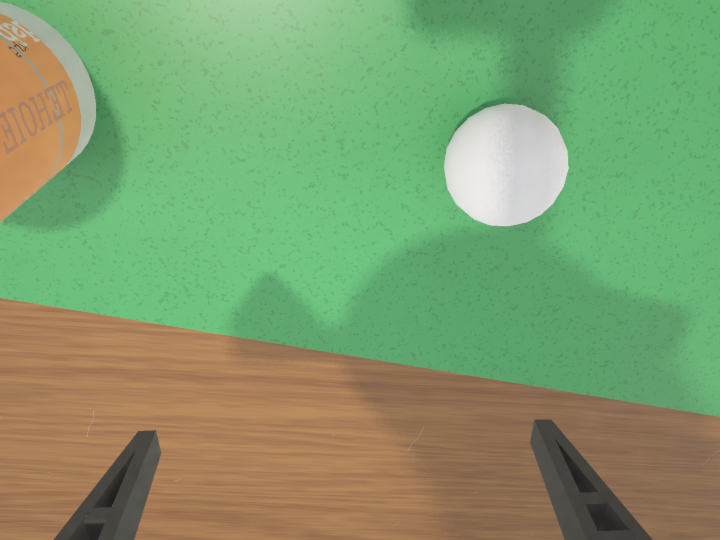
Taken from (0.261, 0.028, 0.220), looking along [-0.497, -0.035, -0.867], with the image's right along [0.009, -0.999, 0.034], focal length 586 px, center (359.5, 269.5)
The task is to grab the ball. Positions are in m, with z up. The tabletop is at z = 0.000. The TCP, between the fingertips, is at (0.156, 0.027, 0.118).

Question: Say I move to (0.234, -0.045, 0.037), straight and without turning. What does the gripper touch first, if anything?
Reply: Nothing

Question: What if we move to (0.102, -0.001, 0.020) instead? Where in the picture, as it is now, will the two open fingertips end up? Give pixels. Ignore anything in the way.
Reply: (303, 361) and (511, 356)

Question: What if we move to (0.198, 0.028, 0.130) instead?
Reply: (97, 328) and (577, 317)
